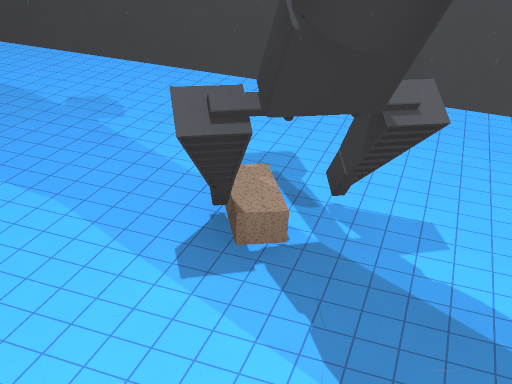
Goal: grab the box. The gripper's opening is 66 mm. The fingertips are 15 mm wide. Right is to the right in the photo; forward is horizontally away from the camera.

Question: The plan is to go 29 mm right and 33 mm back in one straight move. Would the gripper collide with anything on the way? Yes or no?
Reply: Yes
